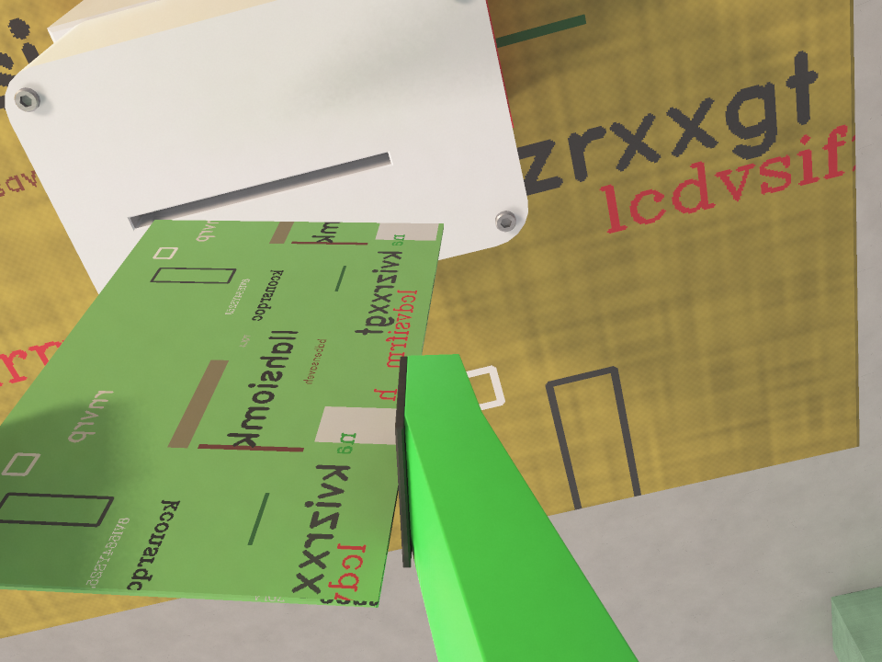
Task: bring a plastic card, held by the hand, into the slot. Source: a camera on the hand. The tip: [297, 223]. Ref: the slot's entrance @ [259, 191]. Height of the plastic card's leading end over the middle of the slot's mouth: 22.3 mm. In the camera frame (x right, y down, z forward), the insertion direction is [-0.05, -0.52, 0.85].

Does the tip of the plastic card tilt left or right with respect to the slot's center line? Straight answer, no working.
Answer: right
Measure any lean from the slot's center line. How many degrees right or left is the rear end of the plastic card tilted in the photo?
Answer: 7° left.
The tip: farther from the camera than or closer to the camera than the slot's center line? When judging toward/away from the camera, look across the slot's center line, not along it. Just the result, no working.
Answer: closer
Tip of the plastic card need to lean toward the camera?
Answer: No
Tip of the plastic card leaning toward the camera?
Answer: Yes
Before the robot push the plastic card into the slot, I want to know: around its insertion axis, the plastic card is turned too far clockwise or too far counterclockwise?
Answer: Too far clockwise
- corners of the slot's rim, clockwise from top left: [129, 218], [387, 152], [391, 164], [134, 229]
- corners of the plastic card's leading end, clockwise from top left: [162, 219], [436, 223], [436, 227], [163, 223]
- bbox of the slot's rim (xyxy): [129, 152, 391, 229]
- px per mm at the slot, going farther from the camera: 4.4
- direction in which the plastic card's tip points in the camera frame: [0.08, -0.56, 0.83]
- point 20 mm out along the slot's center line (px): [246, 233]
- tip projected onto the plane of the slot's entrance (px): [306, 177]
